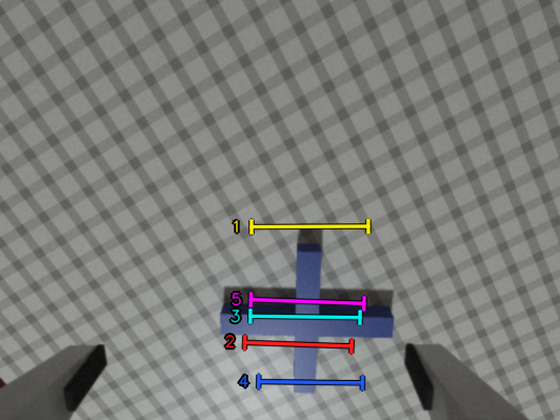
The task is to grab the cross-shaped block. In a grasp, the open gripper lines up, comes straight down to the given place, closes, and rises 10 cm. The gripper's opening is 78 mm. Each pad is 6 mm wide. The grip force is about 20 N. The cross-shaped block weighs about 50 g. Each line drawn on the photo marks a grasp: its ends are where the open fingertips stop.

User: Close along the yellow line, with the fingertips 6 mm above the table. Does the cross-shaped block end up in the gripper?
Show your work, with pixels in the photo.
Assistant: Open fingertips: (251, 226) and (368, 226)
Way in: clear.
Between the pads: nothing. They close 11 mm to the side of it.
Answer: No.
